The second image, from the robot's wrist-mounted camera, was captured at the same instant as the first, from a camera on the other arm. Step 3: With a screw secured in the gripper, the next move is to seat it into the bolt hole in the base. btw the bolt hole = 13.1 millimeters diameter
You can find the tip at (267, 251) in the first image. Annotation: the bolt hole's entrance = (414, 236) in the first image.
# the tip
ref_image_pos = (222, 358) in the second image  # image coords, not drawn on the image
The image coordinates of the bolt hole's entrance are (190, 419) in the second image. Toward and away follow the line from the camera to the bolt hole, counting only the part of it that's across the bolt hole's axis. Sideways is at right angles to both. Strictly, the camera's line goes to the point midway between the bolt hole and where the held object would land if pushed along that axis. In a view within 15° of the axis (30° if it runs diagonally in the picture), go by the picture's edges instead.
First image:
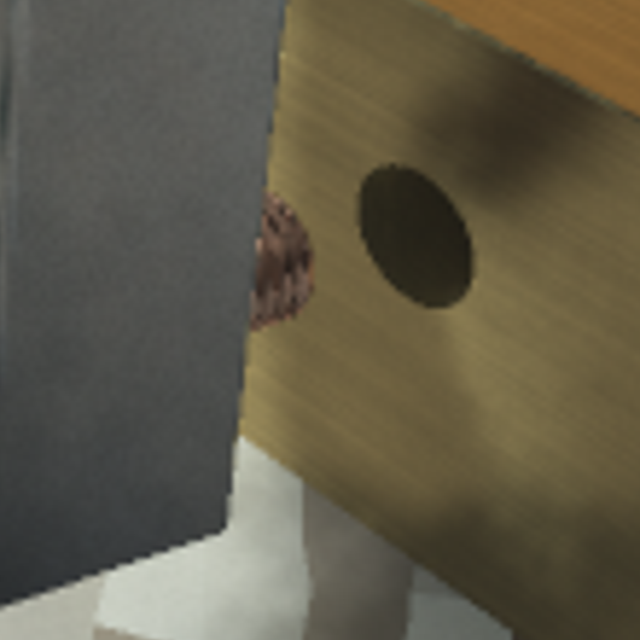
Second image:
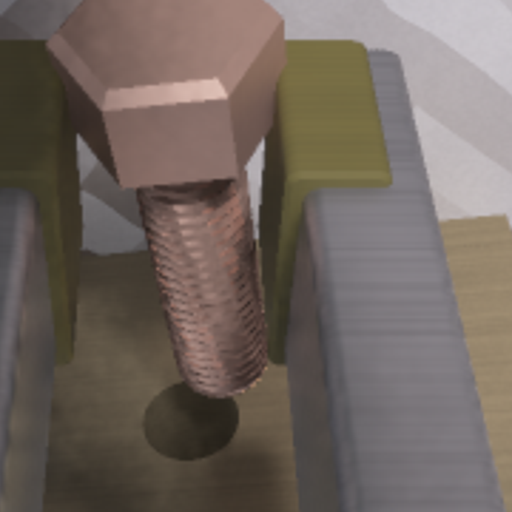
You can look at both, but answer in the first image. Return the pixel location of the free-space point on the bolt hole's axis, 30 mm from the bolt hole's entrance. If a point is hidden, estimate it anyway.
(164, 359)
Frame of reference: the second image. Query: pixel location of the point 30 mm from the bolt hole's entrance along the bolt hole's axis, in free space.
(156, 266)
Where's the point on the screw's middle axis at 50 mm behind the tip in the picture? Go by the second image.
(171, 73)
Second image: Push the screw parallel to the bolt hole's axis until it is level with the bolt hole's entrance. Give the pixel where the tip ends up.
(233, 416)
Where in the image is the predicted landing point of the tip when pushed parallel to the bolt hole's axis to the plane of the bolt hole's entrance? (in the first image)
(364, 204)
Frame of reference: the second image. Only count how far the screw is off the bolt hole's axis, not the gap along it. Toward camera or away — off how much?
0.9 mm toward the camera.
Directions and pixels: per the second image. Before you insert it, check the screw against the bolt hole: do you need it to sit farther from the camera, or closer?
Farther
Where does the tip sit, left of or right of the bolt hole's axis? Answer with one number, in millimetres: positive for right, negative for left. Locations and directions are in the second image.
5.7
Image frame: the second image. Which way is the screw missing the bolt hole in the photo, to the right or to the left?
It's missing it to the right.
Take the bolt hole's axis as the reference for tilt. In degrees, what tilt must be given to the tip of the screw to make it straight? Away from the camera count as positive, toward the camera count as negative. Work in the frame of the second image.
-7.0°
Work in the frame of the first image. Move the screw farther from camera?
No
